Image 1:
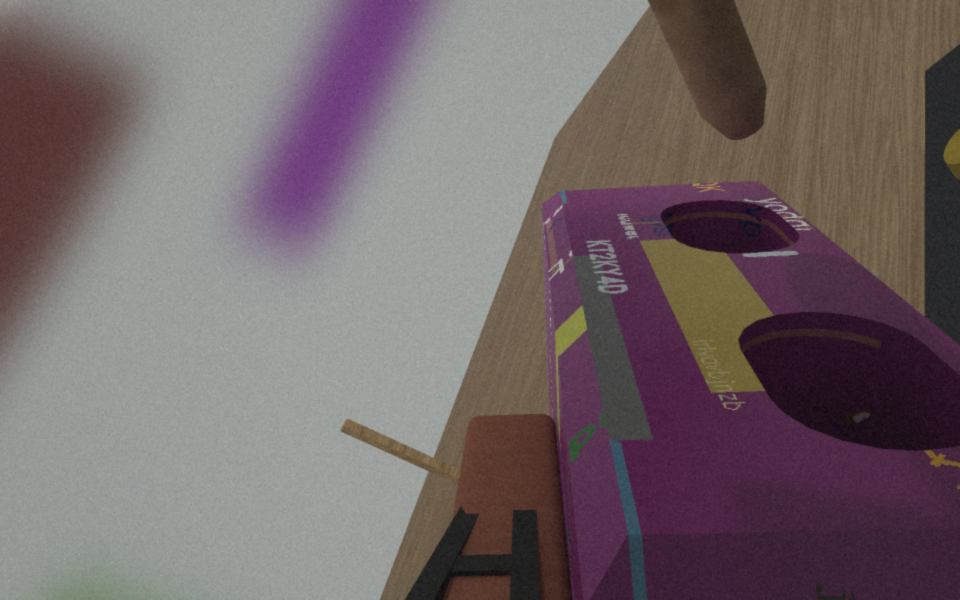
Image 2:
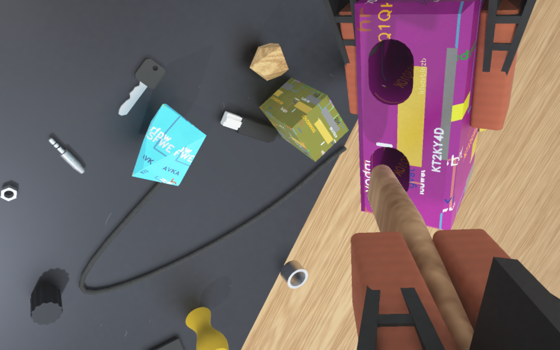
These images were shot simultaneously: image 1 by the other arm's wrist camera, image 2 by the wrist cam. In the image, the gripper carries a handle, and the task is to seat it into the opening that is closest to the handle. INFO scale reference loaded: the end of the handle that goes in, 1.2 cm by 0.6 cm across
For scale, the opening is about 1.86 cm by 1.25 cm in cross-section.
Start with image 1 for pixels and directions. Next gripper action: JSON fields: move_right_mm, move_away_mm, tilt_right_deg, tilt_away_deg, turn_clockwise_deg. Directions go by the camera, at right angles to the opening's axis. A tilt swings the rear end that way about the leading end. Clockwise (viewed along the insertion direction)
{"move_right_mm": -0.7, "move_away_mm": 4.6, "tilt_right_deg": 21, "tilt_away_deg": 25, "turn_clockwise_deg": -8}

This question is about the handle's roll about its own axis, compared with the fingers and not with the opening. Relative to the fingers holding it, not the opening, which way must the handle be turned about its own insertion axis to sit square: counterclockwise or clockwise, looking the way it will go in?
Counterclockwise

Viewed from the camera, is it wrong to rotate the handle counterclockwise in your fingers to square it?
No
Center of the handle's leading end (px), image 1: [740, 117]
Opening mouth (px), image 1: [725, 224]
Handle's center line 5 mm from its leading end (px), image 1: [722, 74]
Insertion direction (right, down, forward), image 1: [0.07, 0.92, 0.39]
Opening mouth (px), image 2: [389, 173]
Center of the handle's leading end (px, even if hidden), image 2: [377, 181]
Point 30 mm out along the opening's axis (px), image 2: [352, 230]
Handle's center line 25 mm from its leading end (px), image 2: [393, 212]
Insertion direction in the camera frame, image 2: [0.51, -0.51, 0.70]
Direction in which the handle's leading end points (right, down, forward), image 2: [0.07, -0.28, 0.96]
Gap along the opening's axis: 12.0 mm
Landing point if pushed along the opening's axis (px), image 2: [391, 160]
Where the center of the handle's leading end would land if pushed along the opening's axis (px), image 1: [732, 237]
